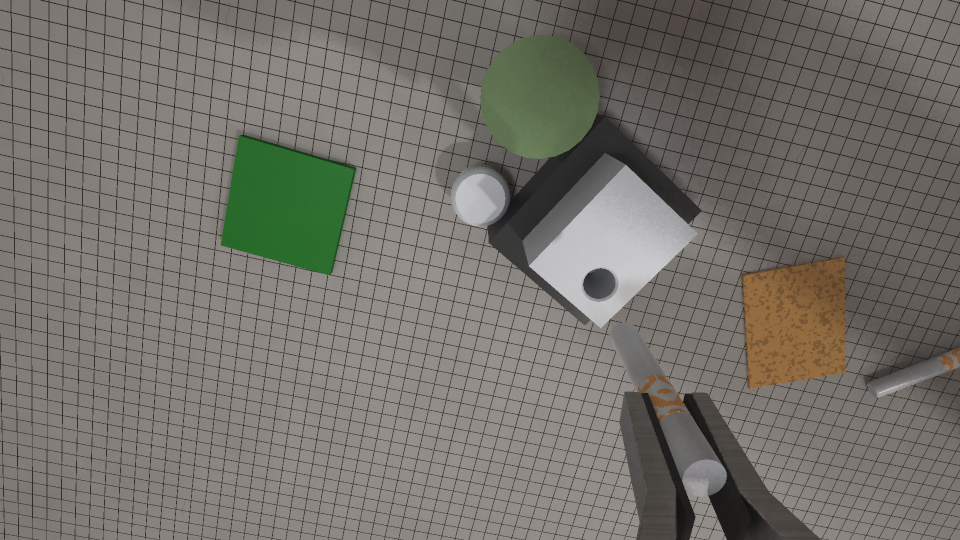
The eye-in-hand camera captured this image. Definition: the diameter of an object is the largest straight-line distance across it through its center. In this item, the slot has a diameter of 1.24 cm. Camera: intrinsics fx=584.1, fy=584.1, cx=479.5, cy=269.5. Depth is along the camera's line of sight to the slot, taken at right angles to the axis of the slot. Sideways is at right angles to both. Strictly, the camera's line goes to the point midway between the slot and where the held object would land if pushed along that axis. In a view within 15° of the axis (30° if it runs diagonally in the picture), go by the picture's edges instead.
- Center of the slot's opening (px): [599, 284]
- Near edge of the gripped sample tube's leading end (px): [617, 324]
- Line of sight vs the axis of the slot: 22.3 degrees
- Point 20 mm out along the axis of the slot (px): [611, 303]
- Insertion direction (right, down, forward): [0.00, -0.31, 0.95]
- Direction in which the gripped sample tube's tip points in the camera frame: [0.00, -0.31, 0.95]
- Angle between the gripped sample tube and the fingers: 9.9 degrees
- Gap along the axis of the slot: 43.1 mm
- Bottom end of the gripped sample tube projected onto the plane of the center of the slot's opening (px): [596, 287]
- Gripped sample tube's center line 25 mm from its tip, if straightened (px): [644, 372]
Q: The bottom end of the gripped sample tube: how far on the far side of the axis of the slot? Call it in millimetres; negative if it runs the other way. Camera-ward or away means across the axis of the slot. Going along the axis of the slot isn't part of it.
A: 0.5
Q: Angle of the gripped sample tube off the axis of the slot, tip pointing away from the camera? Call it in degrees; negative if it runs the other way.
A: 0.0
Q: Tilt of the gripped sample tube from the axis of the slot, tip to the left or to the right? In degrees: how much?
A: 0.0 degrees
